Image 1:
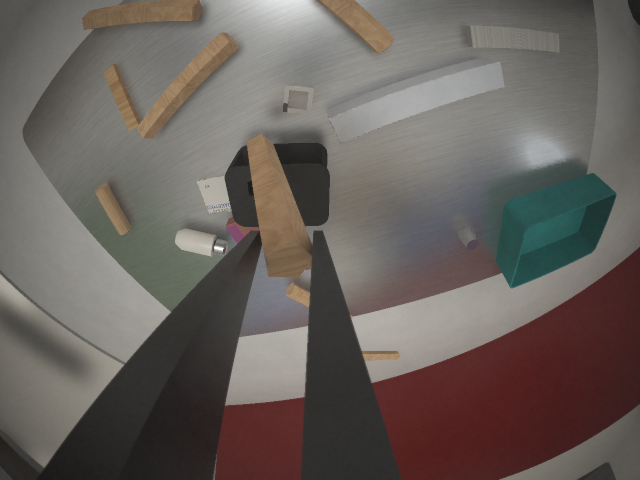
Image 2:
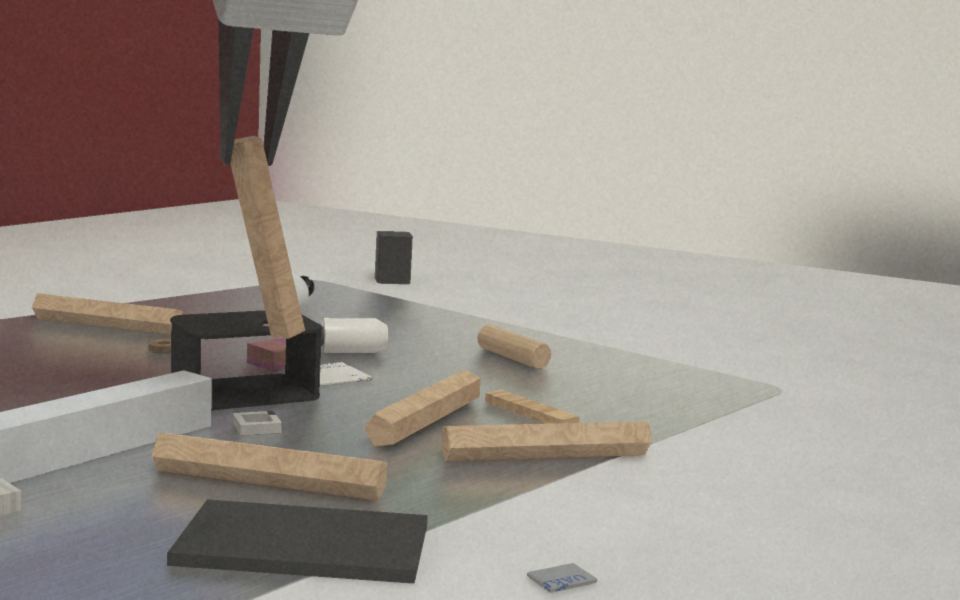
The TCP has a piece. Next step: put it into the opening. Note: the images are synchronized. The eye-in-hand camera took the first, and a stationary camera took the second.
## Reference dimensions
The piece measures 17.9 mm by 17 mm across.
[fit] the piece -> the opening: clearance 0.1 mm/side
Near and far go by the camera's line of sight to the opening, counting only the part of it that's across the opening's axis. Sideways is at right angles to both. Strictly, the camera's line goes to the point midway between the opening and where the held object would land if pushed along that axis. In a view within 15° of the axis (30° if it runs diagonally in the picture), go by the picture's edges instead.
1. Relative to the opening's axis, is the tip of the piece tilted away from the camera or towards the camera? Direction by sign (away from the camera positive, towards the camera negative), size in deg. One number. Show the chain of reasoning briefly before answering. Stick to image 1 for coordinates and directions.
Tip at x=259, y=146
50 mm back along its center line: x=267, y=182
If it were straight, that would be at x=241, y=185
The difference has a component of 9.6 px towards the camera
At about 1.74 px/mm, that's 9.6 / 1.74 = 5.5 mm
Its tail end leans asin(5.5 / 50) = 6° that way, so its tip points away from the camera
=> 6

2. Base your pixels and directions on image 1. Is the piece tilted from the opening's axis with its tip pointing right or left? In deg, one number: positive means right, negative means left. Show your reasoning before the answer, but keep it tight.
Tip at x=259, y=146
50 mm back along its center line: x=267, y=182
If it were straight, that would be at x=241, y=185
The difference has a component of 23.5 px right
At about 2.03 px/mm, that's 23.5 / 2.03 = 11.6 mm
Its tail end leans asin(11.6 / 50) = 13° that way, so its tip points left
=> -13

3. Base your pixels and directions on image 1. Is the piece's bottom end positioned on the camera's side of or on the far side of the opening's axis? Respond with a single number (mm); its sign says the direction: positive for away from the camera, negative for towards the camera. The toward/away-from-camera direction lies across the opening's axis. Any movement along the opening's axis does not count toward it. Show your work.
Image 1: tip at x=259, y=146, opening at x=258, y=188
Image 2: tip at x=288, y=333, opening at x=274, y=323
Let g be the gap along the axis, d the offset away from image 1's camera, and s the offset to the right in image 1
s ≈ -9.8 mm
In image 1 it looks -26.1 mm out along the axis: 0.54 g + 0.84 d + 0.04 s = -26.1
In image 2 it looks -4.9 mm out along the axis: 0.98 g + 0.22 d + 0.02 s = -4.9
Solving: g = 2.4 mm, d = -32.2 mm
=> -32.2
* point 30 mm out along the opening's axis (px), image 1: x=250, y=213
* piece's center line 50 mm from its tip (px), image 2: x=267, y=243
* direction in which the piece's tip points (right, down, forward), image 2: [0.16, 0.93, 0.32]
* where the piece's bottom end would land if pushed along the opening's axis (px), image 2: x=288, y=337
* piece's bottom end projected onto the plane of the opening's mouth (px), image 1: x=259, y=145
